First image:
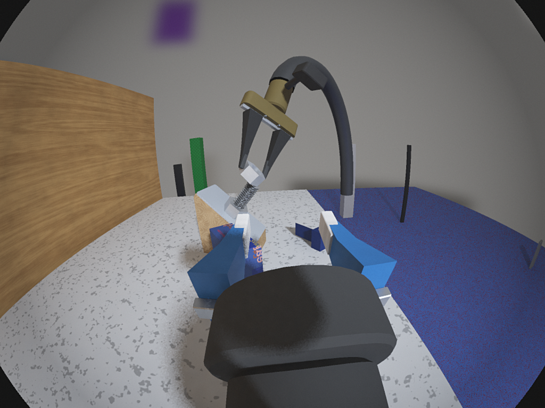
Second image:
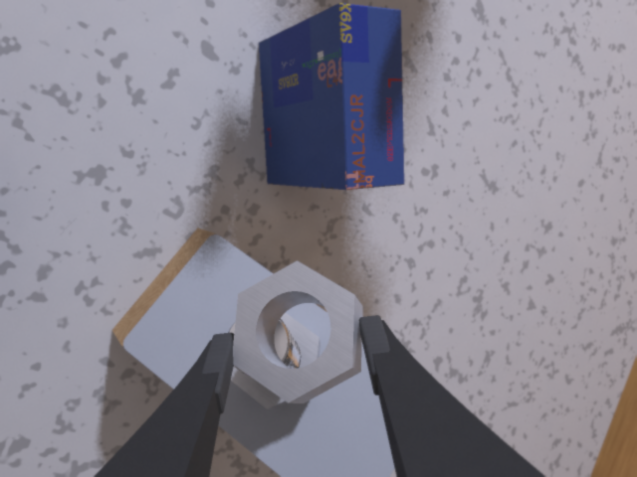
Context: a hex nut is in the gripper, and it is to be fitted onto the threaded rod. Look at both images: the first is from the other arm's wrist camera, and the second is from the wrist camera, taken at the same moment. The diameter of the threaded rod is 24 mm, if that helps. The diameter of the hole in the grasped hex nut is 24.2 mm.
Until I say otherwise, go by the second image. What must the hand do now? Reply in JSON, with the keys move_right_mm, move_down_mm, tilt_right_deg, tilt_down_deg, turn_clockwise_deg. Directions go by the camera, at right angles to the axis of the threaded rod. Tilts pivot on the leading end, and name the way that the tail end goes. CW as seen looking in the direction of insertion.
{"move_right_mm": -18.2, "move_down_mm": 1.1, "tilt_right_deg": 10, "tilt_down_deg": -1, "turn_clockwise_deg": 0}
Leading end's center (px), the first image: [247, 177]
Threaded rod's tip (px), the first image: [254, 183]
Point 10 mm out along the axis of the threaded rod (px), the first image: [257, 179]
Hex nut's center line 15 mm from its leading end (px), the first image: [253, 171]
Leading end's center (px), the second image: [307, 337]
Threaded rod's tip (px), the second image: [257, 342]
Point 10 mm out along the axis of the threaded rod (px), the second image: [252, 338]
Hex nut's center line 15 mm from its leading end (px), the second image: [296, 331]
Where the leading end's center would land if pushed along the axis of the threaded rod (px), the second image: [308, 339]
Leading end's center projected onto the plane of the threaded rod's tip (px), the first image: [246, 179]
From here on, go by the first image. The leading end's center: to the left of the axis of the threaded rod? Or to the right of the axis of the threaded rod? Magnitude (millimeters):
16 mm left
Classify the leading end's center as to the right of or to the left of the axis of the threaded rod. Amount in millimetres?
16 mm left
